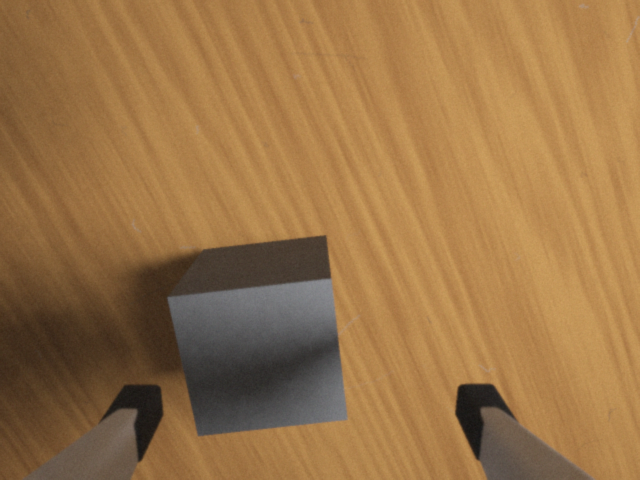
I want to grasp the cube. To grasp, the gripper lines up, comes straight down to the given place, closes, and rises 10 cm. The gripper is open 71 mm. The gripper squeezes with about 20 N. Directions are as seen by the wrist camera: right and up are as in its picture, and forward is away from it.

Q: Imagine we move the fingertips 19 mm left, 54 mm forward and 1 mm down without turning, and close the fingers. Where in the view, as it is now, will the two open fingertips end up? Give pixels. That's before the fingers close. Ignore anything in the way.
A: (159, 352) and (359, 352)

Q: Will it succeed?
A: Yes

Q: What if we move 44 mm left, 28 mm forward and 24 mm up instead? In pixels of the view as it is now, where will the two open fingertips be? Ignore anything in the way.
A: (48, 289) and (284, 289)

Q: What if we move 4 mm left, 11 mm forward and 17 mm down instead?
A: (163, 448) and (430, 447)
